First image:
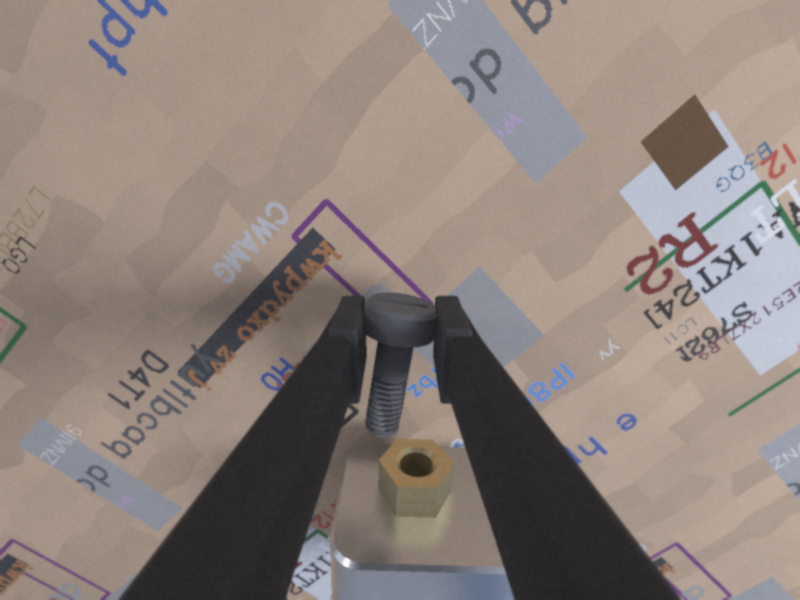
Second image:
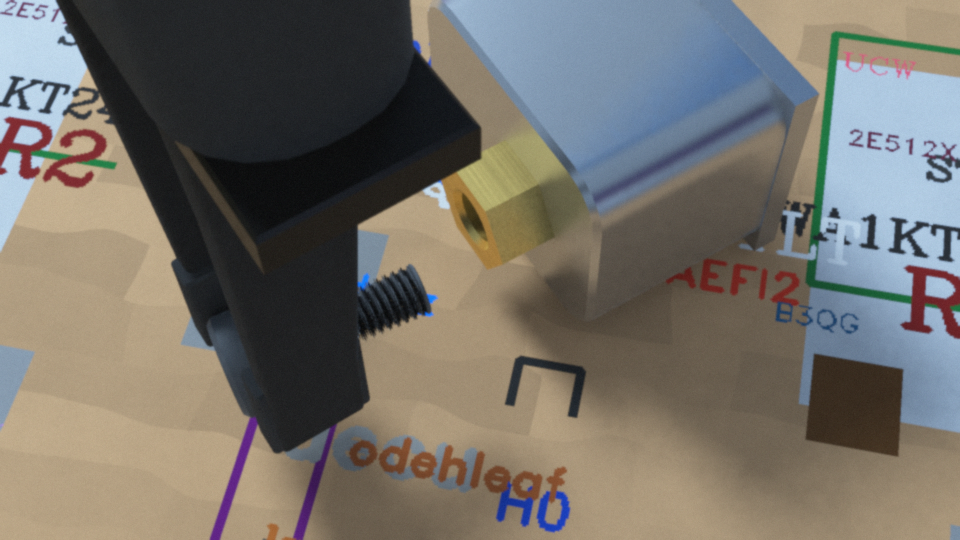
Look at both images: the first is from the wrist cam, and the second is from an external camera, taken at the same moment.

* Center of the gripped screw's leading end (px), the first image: (381, 426)
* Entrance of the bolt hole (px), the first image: (416, 461)
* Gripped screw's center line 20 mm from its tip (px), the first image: (392, 363)
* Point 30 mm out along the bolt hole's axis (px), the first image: (422, 376)
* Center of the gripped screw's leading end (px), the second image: (421, 288)
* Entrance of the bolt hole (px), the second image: (470, 219)
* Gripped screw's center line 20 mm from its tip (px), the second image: (317, 331)
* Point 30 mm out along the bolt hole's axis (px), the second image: (329, 291)
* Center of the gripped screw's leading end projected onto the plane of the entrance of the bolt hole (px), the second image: (500, 246)
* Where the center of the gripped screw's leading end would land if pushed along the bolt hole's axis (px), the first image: (380, 472)
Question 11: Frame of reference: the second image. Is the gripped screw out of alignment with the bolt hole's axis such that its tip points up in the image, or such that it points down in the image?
Down
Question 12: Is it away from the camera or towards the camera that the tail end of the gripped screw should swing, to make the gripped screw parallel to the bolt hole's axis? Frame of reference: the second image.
Towards
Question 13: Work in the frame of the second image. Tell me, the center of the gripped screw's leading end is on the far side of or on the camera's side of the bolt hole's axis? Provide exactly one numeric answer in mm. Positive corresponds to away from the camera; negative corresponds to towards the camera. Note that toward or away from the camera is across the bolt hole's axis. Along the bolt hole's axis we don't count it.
-10.0
